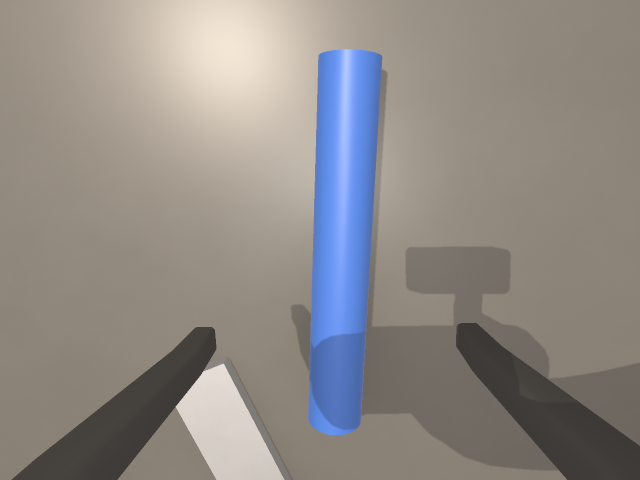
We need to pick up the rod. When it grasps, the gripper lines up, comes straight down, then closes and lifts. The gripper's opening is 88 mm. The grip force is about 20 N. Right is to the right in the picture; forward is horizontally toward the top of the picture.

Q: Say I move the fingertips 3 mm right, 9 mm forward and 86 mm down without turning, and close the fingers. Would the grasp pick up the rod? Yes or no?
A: Yes
